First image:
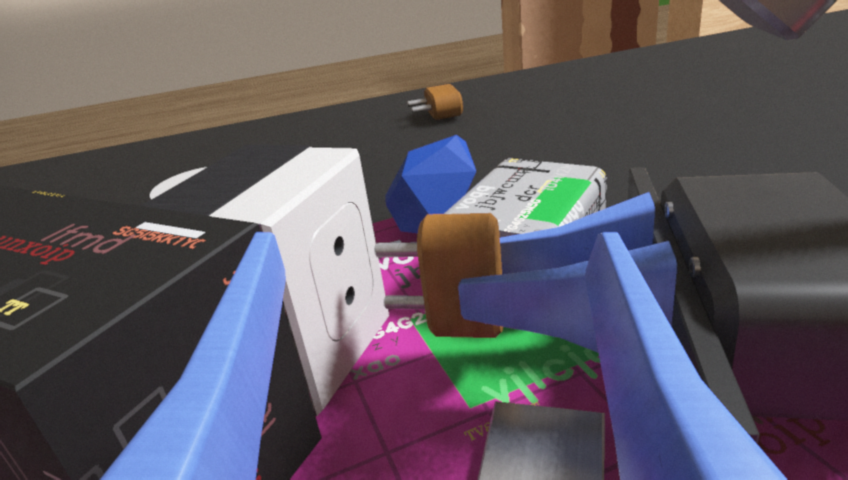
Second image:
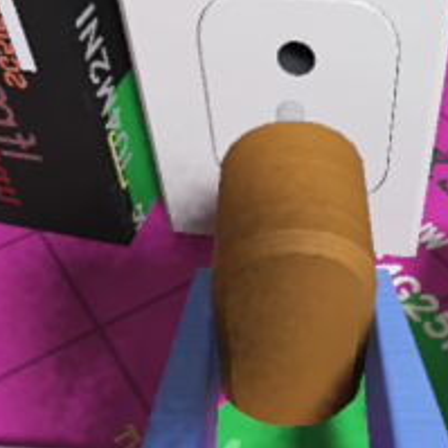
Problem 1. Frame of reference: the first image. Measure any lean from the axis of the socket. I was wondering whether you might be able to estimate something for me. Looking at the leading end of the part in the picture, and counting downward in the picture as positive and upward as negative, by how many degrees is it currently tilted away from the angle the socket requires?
+7°
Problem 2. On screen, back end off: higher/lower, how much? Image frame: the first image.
Higher, 7°
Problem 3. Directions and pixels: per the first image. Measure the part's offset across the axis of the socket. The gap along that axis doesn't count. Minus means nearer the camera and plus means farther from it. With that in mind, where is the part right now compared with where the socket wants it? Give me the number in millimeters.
+1.2 mm
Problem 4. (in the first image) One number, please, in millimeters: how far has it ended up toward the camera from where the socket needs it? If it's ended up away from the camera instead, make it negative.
-1.2 mm
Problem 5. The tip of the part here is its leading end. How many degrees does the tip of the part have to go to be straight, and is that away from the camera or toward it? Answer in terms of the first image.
9°, away from the camera
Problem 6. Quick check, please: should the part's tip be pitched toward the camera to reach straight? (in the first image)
No
